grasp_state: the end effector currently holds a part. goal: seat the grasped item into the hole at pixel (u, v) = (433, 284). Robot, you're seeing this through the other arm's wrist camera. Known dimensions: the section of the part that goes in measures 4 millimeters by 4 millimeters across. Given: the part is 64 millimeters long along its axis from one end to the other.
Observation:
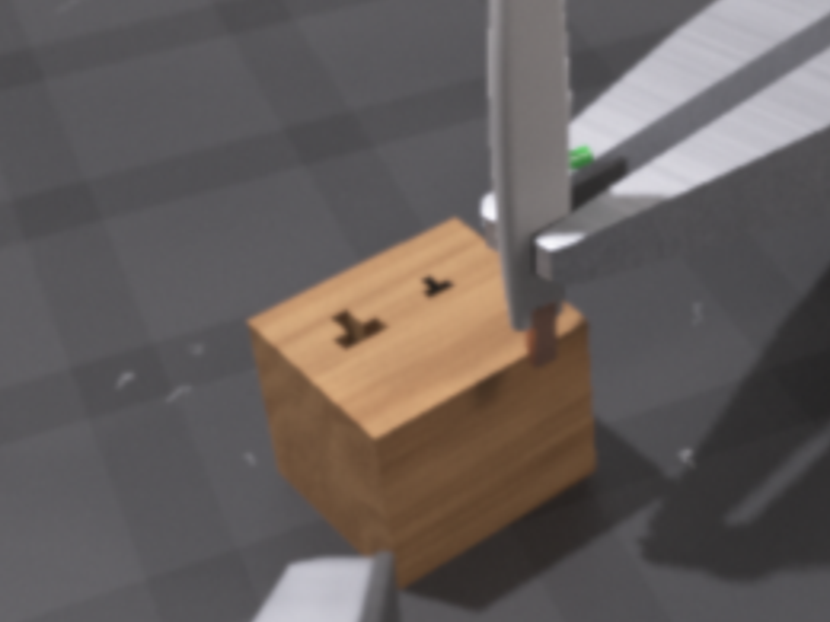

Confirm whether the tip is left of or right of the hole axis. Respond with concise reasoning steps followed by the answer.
Tip at [537, 358], hole at [433, 284]
Gap along the axis ≈ 3.2 mm
Pushed straight in, it lands at [539, 374]
Its miss has a component of 96.3 px right
Scale that way ≈ 6.76 px/mm
Offset = 96.3 / 6.76 = 14.2 mm
Answer: Right
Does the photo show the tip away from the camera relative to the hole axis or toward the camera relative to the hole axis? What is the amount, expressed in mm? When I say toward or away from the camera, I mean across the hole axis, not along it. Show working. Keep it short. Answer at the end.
Tip at [537, 358], hole at [433, 284]
Gap along the axis ≈ 3.2 mm
Pushed straight in, it lands at [539, 374]
Its miss has a component of 99.8 px toward the camera
Scale that way ≈ 4.35 px/mm
Offset = 99.8 / 4.35 = 22.9 mm
Answer: Toward, 22.9 mm
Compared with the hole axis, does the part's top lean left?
No
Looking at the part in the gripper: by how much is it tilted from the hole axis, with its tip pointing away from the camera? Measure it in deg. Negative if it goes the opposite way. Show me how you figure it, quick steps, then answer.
If it were straight, the part would be seen about 49° from end-on
It's seen about 55° from end-on
Its top leans 55 - 49 = 6° away from the camera, so its tip points toward the camera
Answer: -6
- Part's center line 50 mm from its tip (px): [527, 40]
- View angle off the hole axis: 51 deg
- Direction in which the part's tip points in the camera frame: [-0.02, 0.84, 0.54]
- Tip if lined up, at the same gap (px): [431, 268]
